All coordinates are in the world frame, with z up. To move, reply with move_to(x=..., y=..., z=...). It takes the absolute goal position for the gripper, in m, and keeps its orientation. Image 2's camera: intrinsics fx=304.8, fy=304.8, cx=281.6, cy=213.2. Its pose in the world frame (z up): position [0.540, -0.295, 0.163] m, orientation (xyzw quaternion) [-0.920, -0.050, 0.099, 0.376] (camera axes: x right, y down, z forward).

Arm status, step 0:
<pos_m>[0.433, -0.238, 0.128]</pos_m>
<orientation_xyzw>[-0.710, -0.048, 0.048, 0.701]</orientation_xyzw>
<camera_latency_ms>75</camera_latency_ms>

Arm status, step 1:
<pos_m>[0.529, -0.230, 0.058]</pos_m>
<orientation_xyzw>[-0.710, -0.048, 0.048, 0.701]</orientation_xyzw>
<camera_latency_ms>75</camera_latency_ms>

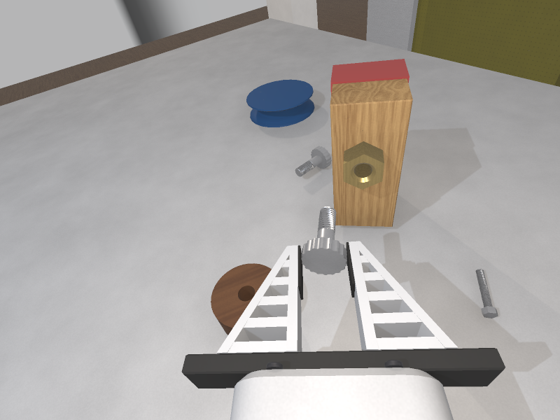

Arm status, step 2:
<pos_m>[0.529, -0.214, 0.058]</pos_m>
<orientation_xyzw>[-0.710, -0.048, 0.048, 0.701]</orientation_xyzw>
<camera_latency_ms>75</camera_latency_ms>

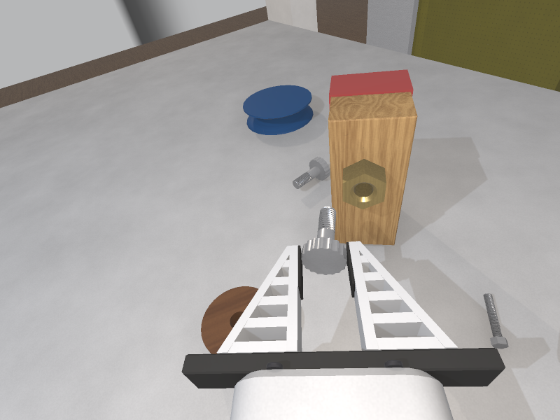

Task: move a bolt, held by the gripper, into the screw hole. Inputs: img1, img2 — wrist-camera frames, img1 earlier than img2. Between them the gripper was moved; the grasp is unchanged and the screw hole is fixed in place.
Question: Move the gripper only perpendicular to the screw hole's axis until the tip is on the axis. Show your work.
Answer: Now at [0.529, -0.214, 0.058]
Move by [0.017, 0.000, 0.003]
x: 0.529 + 0.017 = 0.546
y: -0.214 + 0.000 = -0.214
z: 0.058 + 0.003 = 0.061
Final answer: move_to(x=0.546, y=-0.214, z=0.061)
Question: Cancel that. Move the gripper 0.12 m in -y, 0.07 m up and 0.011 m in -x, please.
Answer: move_to(x=0.518, y=-0.334, z=0.128)
